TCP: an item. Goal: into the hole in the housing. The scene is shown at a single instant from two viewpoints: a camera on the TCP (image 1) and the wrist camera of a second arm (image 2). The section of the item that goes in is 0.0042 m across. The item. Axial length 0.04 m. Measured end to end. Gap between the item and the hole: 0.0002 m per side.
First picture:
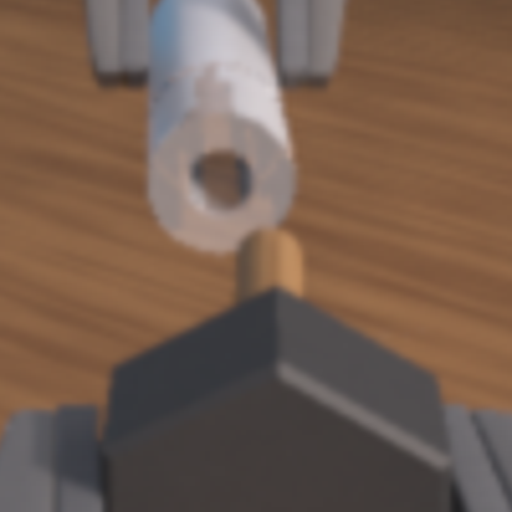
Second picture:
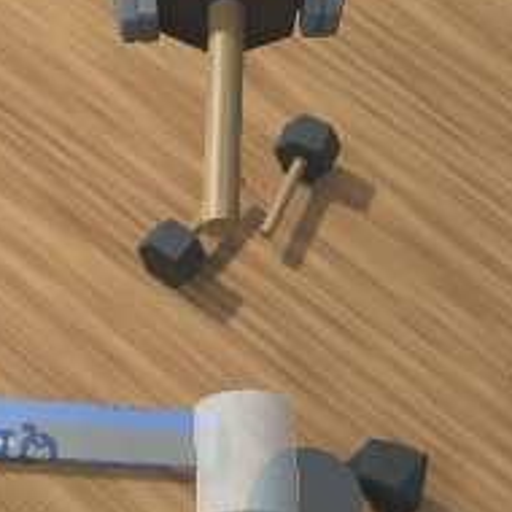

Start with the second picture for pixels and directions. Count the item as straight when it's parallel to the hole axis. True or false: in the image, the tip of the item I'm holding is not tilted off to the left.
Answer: False

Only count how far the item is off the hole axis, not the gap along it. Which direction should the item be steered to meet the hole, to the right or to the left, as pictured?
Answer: It should be steered to the right.

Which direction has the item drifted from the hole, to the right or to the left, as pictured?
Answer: It has drifted to the left.

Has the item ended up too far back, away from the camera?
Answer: No

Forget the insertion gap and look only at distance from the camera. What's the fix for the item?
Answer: Move it away from the camera.

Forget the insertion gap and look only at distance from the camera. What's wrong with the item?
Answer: Too close to the camera.
